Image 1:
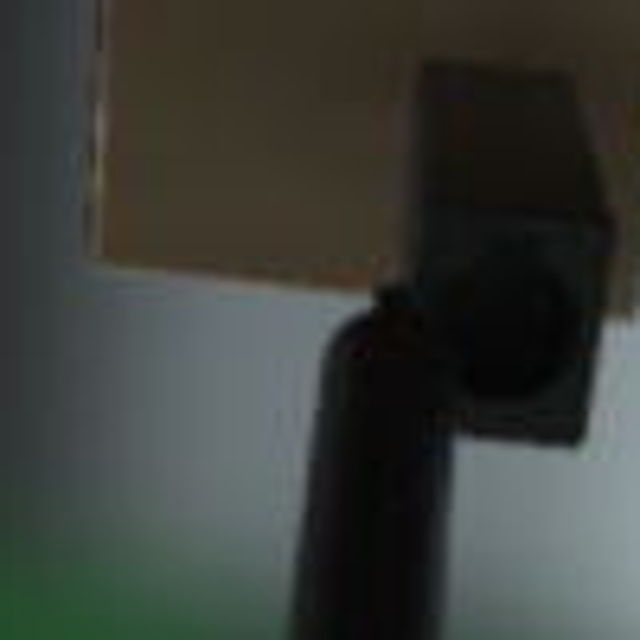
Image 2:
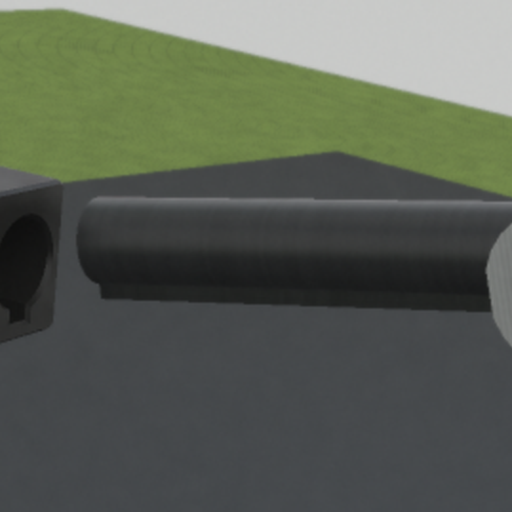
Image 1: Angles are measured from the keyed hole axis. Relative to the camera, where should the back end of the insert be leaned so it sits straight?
Toward the camera
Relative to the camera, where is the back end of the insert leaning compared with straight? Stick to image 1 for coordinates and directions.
Away from the camera
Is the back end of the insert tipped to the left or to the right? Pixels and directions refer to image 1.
left
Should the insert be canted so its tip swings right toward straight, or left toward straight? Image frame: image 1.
Left
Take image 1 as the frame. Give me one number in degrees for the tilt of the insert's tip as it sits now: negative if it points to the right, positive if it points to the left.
-2°
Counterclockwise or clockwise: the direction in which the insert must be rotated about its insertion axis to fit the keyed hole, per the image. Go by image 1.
clockwise
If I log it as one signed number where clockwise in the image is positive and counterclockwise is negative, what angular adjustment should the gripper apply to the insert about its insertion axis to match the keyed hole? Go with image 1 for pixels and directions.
4°
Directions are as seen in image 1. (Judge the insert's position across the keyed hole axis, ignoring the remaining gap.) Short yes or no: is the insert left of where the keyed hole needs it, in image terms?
Yes
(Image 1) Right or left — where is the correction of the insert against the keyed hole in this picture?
Right
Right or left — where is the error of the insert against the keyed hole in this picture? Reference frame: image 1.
Left
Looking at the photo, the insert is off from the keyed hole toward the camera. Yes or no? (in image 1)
No
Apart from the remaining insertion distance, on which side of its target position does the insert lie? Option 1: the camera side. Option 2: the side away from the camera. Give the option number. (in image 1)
2
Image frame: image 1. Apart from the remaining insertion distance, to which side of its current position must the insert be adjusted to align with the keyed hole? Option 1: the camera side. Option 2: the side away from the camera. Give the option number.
1
